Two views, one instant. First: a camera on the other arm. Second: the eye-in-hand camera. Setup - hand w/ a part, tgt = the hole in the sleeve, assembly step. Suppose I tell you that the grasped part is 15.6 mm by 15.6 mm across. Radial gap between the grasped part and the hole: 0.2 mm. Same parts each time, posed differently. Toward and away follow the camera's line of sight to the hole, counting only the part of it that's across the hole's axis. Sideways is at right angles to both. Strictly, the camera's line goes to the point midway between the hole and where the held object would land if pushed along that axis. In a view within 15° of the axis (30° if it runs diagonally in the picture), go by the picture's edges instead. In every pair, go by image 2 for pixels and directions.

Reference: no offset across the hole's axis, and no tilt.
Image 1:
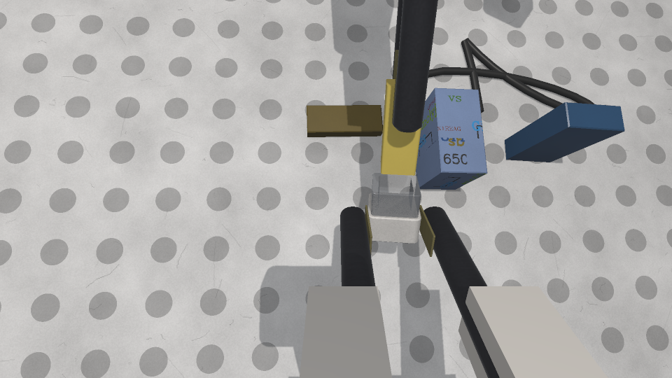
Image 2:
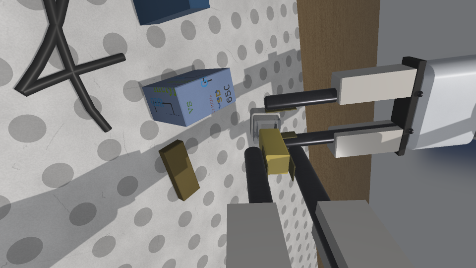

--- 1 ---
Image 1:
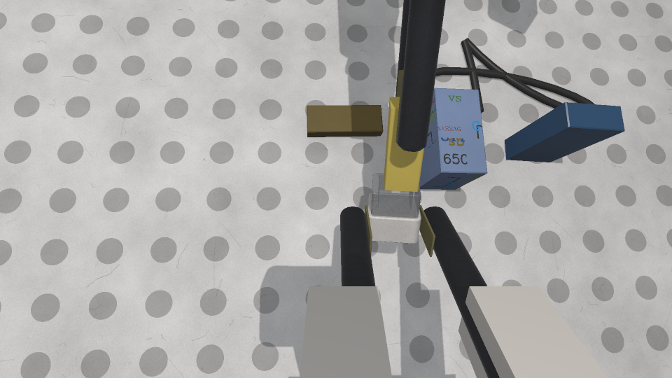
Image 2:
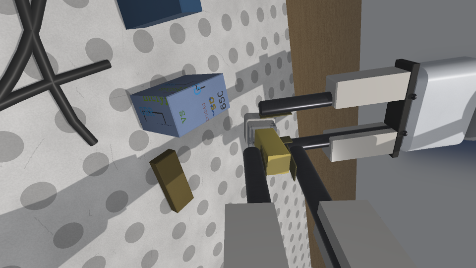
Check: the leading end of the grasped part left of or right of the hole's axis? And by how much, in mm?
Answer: Right, 1 mm

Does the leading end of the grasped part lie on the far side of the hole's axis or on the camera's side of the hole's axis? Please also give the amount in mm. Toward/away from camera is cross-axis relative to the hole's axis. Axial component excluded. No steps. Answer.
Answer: Camera's side, 2 mm

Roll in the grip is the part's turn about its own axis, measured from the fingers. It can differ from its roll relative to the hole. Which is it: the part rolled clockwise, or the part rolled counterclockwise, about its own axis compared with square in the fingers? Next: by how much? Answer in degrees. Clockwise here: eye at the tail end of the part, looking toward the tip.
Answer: 0 degrees

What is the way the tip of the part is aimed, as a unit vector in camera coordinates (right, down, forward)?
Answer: [-0.15, -0.46, 0.87]
